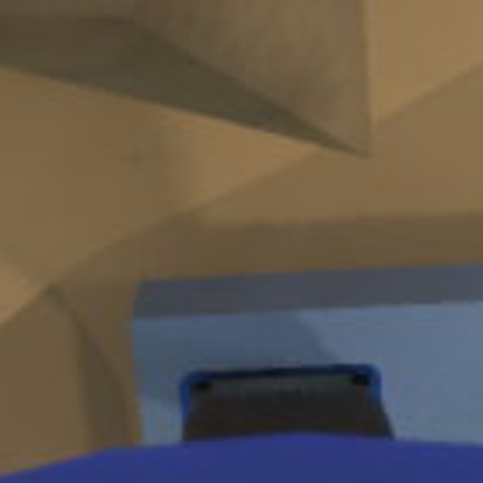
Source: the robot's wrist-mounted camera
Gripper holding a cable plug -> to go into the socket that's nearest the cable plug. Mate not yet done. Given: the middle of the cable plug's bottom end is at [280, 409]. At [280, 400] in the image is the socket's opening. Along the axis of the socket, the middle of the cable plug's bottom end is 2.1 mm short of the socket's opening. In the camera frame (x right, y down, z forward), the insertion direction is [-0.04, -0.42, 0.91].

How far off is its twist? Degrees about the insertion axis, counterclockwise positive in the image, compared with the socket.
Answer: -3
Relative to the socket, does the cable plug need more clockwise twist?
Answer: No.
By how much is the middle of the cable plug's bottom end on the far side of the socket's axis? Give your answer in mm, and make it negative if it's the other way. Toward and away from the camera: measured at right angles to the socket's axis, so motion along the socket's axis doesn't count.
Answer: -0.1
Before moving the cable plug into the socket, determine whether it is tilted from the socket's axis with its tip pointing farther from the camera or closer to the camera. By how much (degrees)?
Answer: 2° farther
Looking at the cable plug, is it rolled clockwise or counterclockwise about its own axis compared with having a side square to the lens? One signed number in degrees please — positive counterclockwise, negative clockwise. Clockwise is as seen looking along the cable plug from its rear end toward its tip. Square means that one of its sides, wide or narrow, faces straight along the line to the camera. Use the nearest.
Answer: -8
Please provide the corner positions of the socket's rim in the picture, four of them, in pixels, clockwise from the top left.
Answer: [187, 381], [371, 372], [372, 419], [192, 428]
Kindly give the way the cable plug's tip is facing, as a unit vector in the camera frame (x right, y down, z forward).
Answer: [-0.13, -0.39, 0.91]
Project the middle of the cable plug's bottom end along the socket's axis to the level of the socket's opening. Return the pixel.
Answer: [281, 400]
